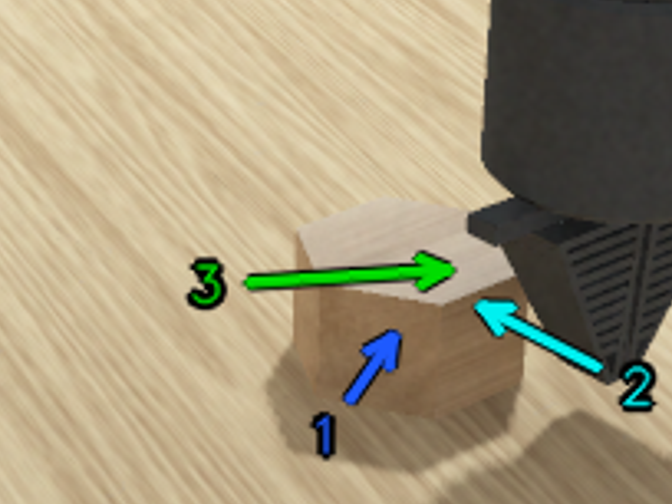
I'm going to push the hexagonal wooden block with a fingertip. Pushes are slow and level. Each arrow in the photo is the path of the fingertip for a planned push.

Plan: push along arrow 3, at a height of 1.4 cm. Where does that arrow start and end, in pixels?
From (250, 282) to (446, 269)

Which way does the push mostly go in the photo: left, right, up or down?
right

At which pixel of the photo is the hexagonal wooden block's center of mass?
(409, 304)

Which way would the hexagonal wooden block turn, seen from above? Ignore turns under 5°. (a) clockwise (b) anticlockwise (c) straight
a
